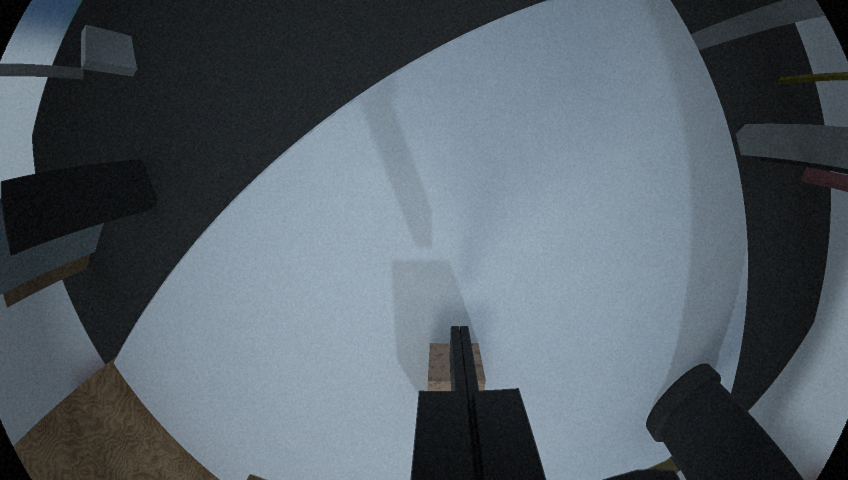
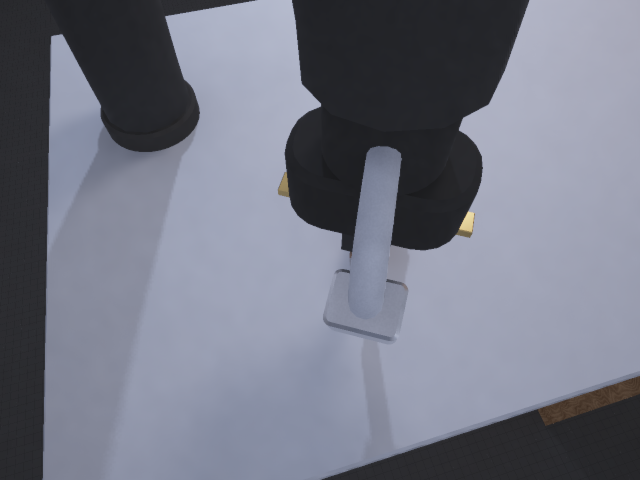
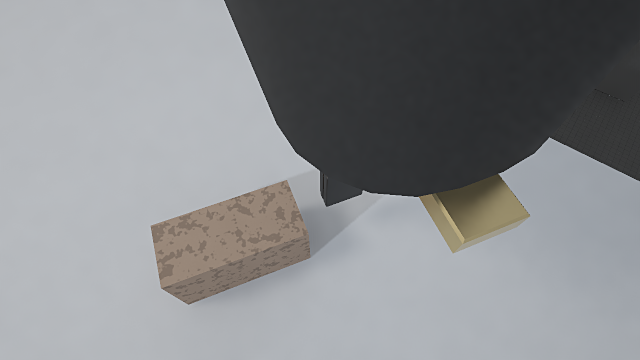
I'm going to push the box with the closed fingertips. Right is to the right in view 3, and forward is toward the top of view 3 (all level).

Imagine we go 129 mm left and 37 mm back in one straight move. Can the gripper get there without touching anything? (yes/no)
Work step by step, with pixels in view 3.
Path of the gripper's tip: [341, 194] to [22, 277]
Height above the table: 28 mm to 28 mm
After 13 mm, a finger hits the box at [297, 213].
Answer: no
